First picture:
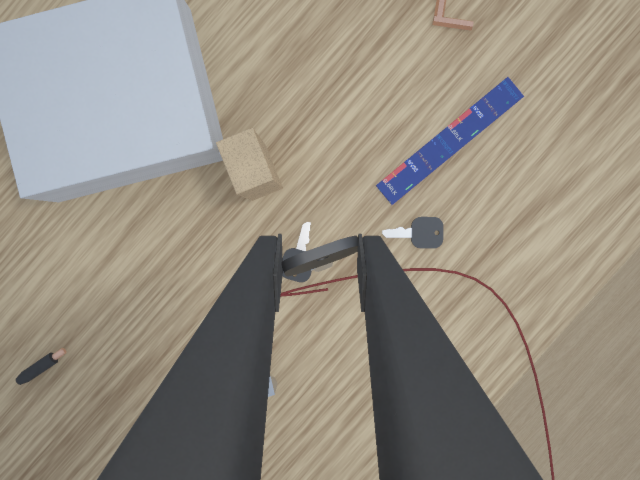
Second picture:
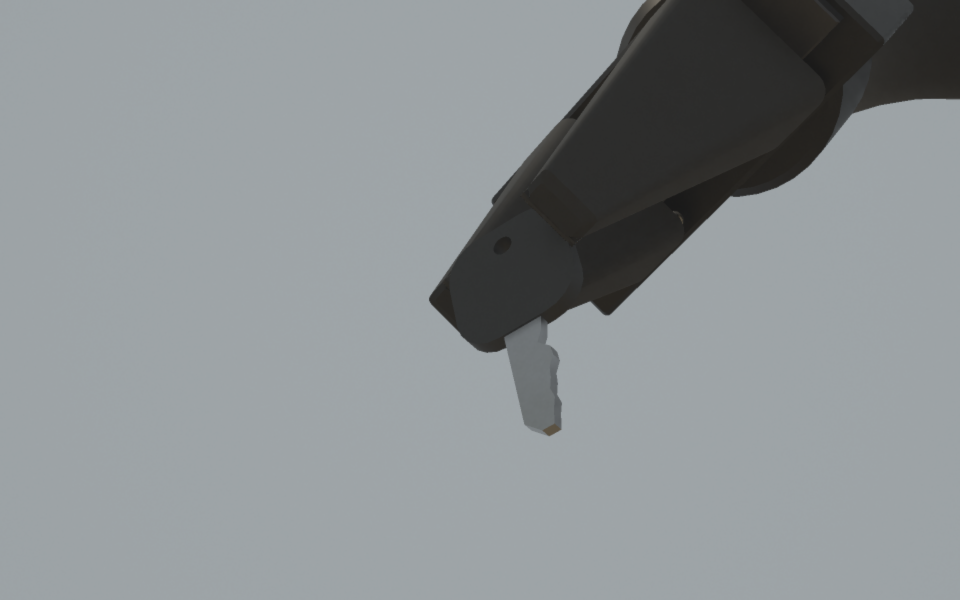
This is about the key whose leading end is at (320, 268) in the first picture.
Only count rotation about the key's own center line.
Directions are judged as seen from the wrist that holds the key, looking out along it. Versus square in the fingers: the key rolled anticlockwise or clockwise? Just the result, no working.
anticlockwise
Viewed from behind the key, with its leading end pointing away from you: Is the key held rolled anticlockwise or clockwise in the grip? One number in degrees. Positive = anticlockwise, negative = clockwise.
20
